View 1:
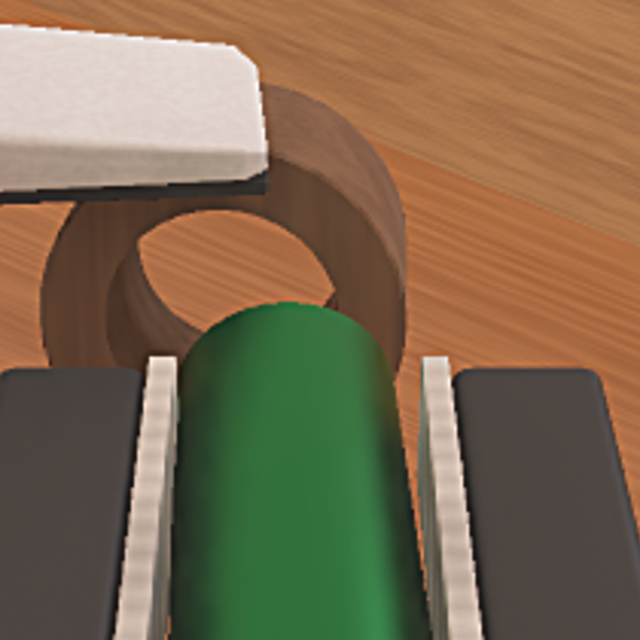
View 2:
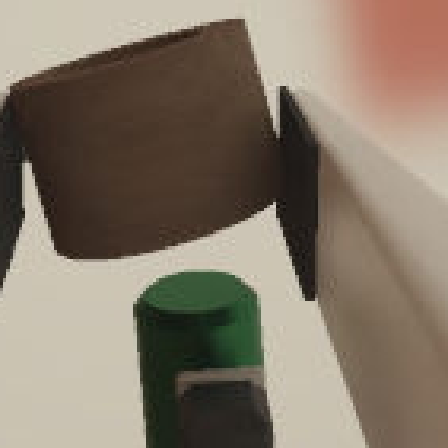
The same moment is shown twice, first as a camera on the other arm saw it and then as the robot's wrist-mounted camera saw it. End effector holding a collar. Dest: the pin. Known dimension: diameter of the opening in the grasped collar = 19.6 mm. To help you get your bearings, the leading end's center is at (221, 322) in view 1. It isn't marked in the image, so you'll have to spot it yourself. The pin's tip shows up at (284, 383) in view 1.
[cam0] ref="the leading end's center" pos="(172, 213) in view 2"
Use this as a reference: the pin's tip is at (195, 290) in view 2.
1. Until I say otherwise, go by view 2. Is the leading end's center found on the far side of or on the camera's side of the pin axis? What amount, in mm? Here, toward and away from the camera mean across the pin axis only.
4.8 mm to the camera's side

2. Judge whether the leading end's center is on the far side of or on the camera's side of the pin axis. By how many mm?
4.8 mm to the camera's side

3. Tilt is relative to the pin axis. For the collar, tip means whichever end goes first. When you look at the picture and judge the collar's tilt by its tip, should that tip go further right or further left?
The tip should go further left.

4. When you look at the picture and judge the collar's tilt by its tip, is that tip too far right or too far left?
The tip is too far right.

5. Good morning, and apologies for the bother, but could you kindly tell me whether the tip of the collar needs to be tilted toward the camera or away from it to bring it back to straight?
Away

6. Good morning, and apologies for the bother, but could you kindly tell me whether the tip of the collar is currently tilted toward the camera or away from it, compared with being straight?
Toward

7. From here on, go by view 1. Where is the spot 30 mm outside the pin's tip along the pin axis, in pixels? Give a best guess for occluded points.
(273, 199)

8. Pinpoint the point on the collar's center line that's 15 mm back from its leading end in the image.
(236, 263)

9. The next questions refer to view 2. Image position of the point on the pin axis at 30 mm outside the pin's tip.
(176, 67)

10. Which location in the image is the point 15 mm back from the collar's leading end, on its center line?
(139, 99)

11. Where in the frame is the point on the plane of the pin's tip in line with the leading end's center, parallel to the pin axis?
(180, 307)

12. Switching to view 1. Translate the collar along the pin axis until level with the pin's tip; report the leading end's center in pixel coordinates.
(222, 407)
